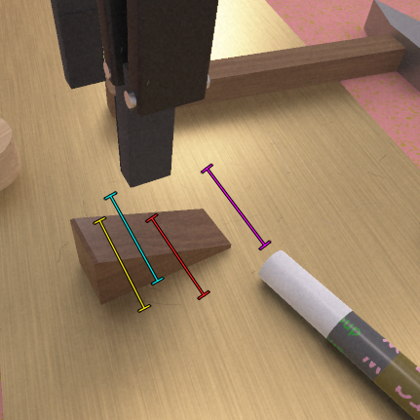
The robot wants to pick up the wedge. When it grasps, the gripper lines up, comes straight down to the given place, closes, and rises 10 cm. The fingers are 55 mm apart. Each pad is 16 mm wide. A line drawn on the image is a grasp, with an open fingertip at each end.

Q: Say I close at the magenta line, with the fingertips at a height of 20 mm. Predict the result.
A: The fingers miss it, and close on air.
